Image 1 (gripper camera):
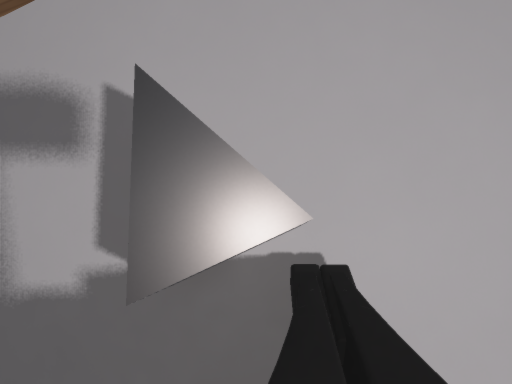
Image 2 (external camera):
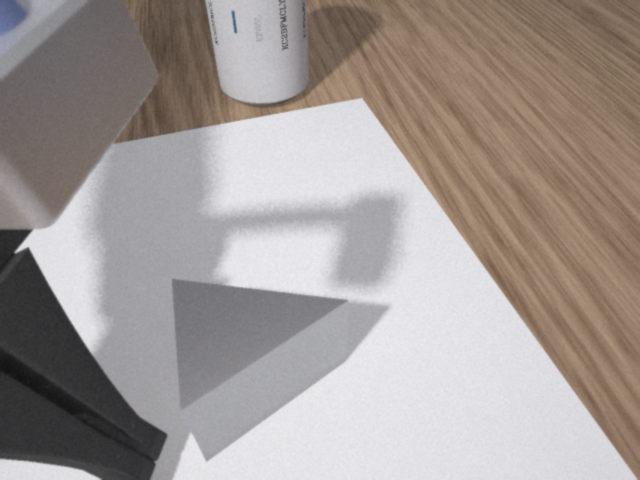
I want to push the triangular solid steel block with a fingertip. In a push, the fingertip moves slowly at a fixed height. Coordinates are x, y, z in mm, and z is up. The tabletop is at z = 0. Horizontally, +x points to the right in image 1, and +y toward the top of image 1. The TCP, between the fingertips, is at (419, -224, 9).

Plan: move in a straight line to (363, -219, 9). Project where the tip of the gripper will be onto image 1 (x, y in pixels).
(167, 261)

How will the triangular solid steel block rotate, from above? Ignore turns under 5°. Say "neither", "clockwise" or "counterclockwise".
clockwise
